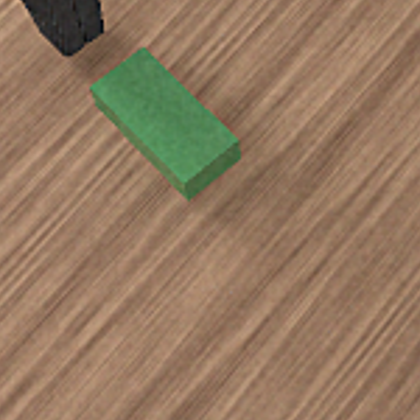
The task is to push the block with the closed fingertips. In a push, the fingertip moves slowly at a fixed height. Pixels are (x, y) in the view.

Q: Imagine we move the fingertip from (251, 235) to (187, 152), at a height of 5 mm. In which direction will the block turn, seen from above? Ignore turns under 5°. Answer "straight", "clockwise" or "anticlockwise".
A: straight
